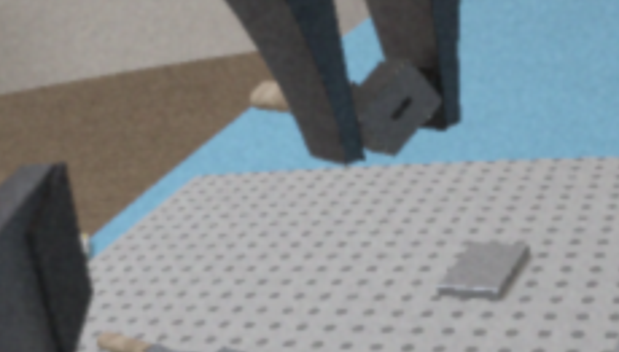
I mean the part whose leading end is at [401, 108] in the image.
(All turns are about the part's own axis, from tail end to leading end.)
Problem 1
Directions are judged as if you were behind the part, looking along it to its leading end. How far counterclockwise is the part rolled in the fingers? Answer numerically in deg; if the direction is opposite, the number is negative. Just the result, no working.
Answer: -29
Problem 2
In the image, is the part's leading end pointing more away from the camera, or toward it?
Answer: toward
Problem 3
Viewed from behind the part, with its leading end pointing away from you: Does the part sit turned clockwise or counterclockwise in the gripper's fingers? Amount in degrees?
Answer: clockwise, 29°
